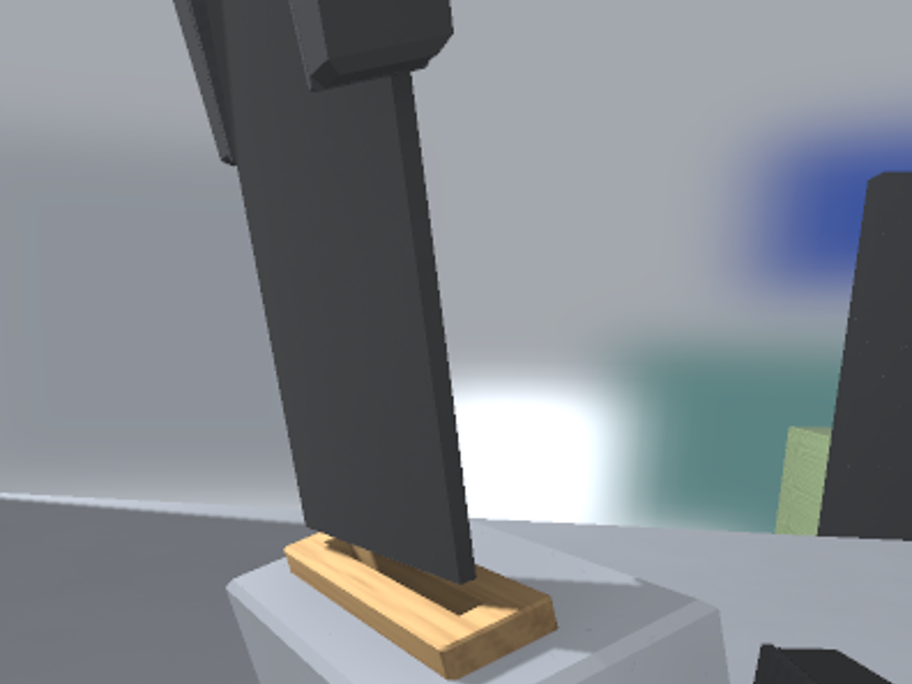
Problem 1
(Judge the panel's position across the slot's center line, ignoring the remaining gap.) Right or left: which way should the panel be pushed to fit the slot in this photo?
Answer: It should be pushed to the right.
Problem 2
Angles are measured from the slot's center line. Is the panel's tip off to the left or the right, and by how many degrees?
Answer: The left, 6°
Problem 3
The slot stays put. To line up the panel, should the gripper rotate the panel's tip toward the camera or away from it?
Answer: Rotate the tip 2° away from the camera.
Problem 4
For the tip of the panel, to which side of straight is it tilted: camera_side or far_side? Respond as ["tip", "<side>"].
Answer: ["tip", "camera_side"]
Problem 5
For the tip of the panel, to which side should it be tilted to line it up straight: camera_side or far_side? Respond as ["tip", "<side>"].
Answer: ["tip", "far_side"]
